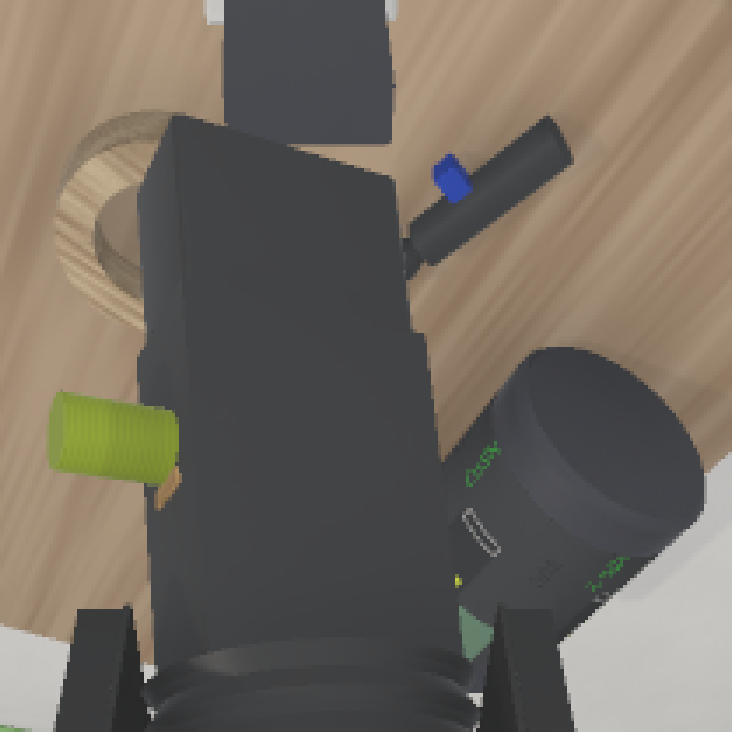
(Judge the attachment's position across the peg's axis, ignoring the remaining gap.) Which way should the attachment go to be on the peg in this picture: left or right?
right
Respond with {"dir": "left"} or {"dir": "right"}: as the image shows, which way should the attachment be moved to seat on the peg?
{"dir": "right"}
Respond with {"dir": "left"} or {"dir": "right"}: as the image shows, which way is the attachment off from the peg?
{"dir": "left"}
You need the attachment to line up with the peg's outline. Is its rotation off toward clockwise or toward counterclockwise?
It's off toward clockwise.
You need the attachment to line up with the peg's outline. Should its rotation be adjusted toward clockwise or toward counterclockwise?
It should be adjusted toward counterclockwise.
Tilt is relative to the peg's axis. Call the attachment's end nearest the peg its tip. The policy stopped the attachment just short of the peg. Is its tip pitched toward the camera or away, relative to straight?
Its tip is pitched toward the camera.
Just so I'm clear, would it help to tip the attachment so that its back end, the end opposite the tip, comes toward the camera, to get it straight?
Yes
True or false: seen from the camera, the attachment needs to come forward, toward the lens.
False
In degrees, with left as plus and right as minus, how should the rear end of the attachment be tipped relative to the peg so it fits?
+3.0°
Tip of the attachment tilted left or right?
Left
